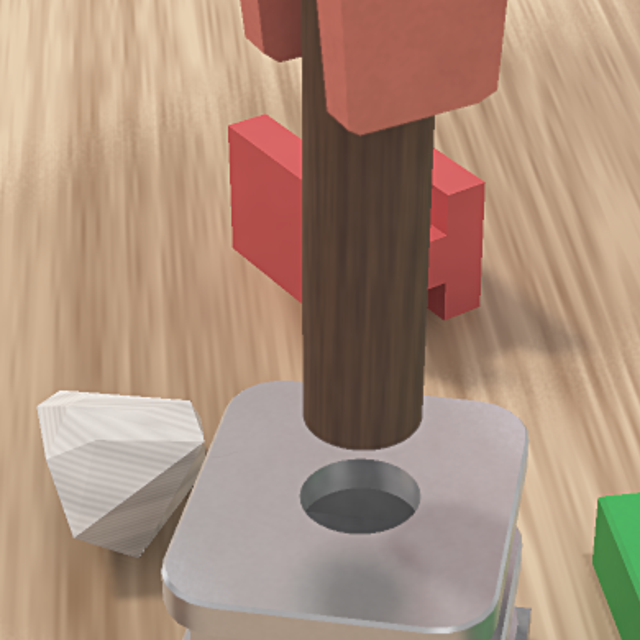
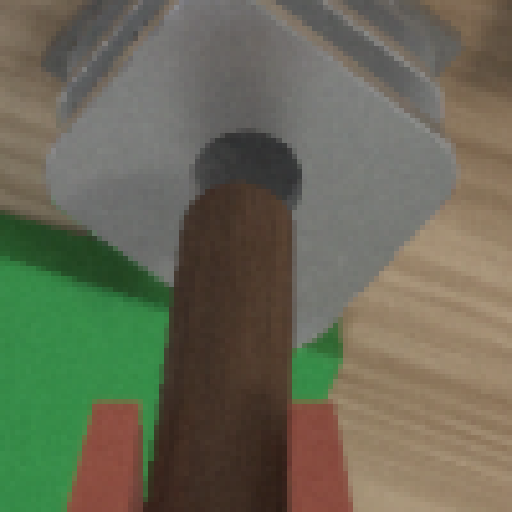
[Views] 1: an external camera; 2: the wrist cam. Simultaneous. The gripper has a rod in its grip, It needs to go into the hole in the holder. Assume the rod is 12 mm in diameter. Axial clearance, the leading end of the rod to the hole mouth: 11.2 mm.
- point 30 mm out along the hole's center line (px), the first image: (361, 248)
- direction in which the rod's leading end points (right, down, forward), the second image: [0.03, -0.34, 0.94]
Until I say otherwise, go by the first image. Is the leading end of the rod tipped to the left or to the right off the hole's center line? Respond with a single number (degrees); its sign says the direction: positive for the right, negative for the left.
-1
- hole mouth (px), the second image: (246, 181)
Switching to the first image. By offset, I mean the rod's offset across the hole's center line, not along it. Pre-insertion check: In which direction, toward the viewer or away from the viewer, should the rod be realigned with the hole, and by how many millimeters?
Away from the viewer, 1 mm
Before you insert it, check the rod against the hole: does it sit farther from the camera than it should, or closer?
Closer
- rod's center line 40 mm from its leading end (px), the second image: (219, 483)
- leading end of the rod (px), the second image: (238, 233)
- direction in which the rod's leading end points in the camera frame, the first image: [-0.06, 0.81, 0.59]
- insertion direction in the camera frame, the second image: [0.00, -0.34, 0.94]
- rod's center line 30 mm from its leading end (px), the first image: (367, 153)
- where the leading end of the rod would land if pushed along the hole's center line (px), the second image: (239, 179)
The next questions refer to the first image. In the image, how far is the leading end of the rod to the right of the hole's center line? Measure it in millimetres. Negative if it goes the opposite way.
0
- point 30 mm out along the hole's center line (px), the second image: (244, 339)
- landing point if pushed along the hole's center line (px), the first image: (362, 500)
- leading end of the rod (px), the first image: (362, 413)
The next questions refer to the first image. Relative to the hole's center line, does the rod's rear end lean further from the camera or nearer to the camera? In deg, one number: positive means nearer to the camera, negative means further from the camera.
2
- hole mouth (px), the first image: (360, 495)
